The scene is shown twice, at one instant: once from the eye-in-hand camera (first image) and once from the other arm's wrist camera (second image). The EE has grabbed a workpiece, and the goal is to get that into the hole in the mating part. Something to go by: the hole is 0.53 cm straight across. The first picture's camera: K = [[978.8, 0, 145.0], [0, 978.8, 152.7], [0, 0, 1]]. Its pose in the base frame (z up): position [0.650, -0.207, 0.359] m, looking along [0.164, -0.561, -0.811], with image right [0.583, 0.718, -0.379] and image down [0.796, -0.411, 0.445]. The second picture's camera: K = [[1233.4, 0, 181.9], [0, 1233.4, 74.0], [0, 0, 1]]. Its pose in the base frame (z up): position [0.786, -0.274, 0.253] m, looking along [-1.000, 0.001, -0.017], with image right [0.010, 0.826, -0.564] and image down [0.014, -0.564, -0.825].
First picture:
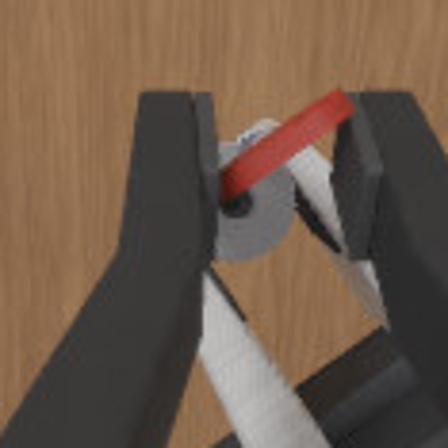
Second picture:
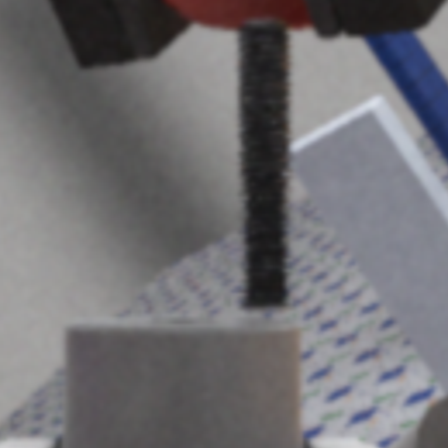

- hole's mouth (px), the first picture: (235, 202)
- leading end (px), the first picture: (251, 145)
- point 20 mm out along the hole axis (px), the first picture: (249, 210)
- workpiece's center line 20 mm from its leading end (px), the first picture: (267, 145)
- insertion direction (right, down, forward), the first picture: [0.00, -0.01, 1.00]
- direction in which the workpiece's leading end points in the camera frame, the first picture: [0.00, -0.01, 1.00]
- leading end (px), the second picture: (266, 310)
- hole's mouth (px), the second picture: (182, 320)
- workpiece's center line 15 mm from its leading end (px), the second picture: (264, 130)
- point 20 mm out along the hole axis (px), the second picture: (182, 69)
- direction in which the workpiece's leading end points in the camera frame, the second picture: [0.00, 0.99, -0.14]
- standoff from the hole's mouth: 0.6 mm
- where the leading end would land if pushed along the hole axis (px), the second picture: (266, 317)
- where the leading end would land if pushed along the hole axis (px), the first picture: (251, 145)
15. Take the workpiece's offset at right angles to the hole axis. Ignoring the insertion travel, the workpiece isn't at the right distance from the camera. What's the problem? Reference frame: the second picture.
It's too far from the camera.
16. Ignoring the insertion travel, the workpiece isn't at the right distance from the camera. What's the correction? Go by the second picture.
Bring it closer to the camera.
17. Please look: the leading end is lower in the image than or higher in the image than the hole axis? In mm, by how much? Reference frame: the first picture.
8.8 mm higher
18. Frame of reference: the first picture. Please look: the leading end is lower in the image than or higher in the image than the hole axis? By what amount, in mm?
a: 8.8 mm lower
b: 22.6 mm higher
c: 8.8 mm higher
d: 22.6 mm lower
c
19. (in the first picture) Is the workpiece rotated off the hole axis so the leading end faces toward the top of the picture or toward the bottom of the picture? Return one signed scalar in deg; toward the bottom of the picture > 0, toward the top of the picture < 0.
0.0
